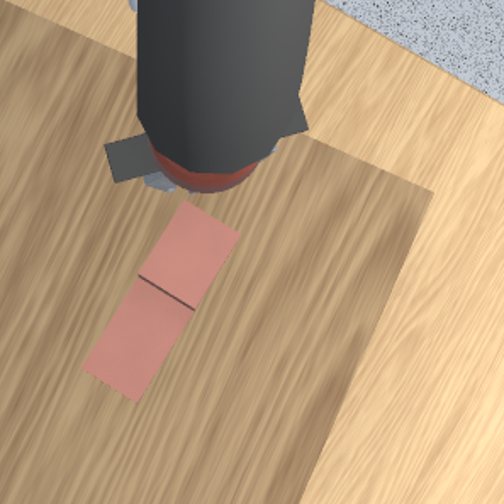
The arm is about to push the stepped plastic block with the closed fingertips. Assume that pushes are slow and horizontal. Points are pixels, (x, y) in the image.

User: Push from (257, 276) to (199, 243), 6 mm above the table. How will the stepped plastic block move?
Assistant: It slides, and turns counterclockwise by about 30° (seen from above).
